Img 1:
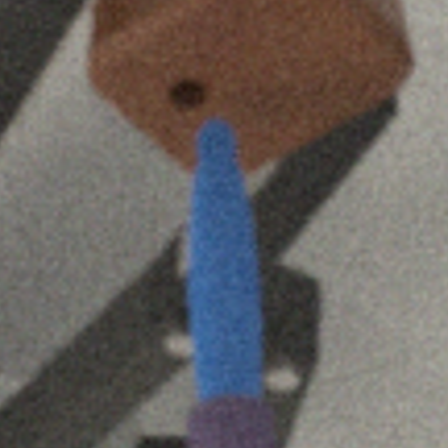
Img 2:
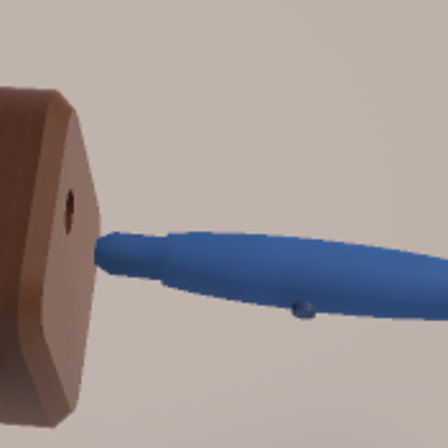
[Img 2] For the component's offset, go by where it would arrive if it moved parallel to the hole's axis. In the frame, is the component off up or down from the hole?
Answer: down
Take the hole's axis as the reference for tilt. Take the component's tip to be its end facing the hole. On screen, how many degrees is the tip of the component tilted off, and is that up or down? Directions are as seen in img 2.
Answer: 2°, up
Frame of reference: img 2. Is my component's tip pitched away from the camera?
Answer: Yes.
